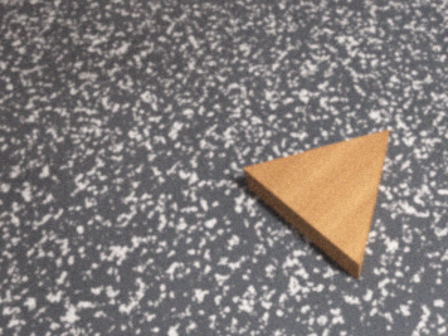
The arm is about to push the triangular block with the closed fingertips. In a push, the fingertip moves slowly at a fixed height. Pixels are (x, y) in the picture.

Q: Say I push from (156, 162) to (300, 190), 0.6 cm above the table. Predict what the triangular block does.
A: It slides along with almost no turn.
